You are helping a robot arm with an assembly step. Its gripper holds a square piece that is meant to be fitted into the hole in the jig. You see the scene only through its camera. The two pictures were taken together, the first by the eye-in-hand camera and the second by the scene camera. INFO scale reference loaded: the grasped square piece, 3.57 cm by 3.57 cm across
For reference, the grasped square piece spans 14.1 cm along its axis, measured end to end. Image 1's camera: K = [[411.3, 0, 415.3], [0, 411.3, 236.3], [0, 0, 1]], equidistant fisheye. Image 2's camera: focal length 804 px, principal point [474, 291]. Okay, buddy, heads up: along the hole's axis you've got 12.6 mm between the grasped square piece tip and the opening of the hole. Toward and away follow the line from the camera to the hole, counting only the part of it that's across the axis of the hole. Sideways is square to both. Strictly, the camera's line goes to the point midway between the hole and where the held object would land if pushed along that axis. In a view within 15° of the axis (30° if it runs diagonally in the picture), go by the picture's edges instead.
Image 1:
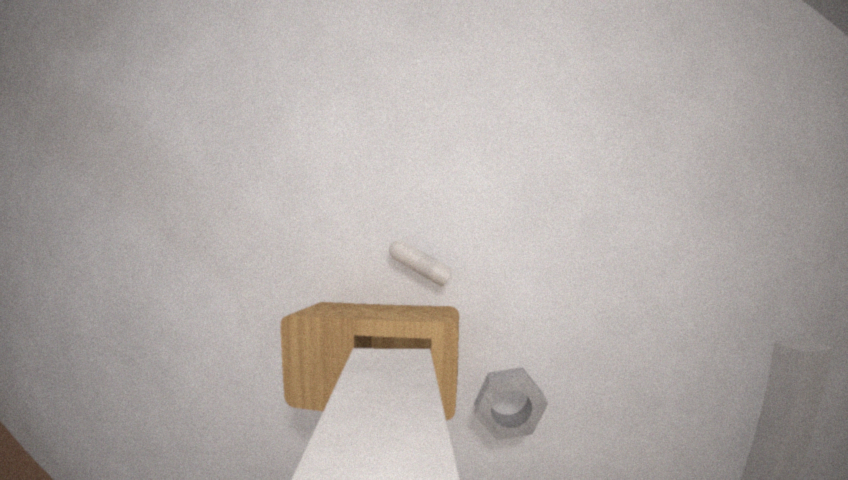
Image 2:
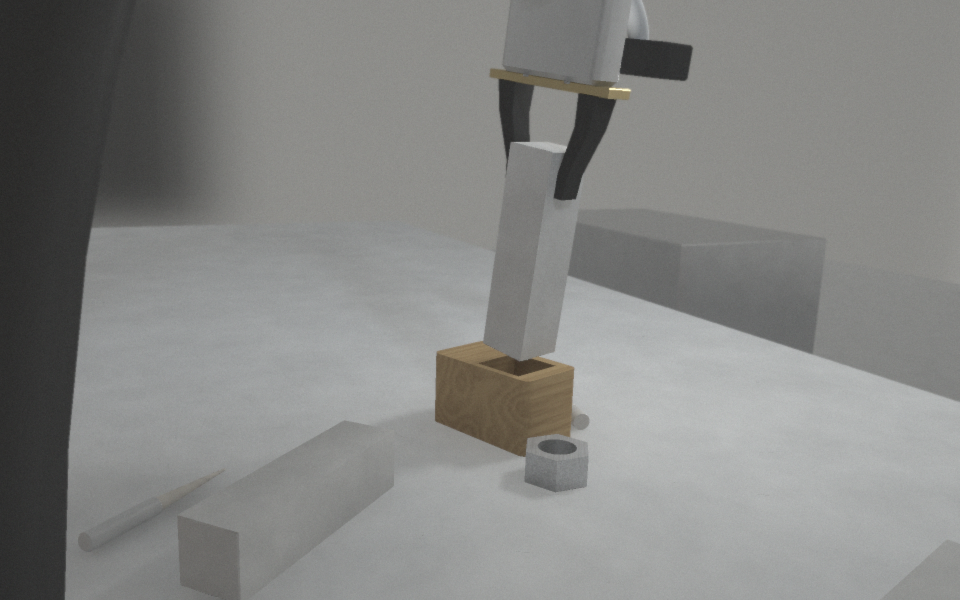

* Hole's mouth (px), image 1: [392, 374]
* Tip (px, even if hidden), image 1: [391, 384]
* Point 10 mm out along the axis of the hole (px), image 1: [388, 380]
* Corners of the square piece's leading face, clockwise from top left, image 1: [354, 349], [428, 350], [427, 416], [356, 415]
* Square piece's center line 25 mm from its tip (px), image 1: [389, 404]
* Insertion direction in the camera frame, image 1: [0.12, 0.01, 0.99]
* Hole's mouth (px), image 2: [516, 364]
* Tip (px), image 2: [518, 348]
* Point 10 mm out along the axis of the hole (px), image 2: [517, 350]
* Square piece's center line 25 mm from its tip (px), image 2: [523, 314]
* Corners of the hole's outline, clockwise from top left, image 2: [477, 363], [514, 353], [555, 365], [518, 376]
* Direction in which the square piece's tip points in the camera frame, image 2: [-0.12, 0.94, 0.30]
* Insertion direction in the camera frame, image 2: [-0.03, 0.98, 0.20]
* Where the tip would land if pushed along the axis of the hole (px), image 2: [517, 365]
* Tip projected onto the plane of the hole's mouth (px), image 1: [396, 376]
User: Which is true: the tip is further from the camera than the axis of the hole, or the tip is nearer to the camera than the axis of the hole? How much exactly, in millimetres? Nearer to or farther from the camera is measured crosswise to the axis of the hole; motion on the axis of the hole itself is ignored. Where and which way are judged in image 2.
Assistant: 2.0 mm nearer
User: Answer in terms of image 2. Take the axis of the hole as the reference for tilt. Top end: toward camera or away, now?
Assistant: toward
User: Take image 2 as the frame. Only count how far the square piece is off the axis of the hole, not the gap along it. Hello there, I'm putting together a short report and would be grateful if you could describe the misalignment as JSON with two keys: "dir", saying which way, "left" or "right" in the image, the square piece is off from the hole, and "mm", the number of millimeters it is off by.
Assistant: {"dir": "right", "mm": 1.0}
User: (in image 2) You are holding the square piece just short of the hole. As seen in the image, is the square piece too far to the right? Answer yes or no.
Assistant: Yes
